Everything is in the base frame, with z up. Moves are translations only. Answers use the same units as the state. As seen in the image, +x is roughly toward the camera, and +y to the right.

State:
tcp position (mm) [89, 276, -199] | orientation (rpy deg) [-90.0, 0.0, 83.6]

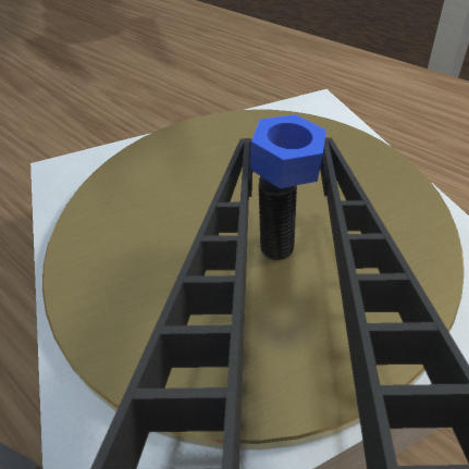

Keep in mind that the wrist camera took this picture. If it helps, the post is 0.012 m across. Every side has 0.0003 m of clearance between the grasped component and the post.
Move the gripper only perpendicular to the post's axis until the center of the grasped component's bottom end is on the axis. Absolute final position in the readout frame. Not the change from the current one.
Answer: [88, 274, -199]

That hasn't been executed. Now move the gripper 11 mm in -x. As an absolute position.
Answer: [78, 276, -199]
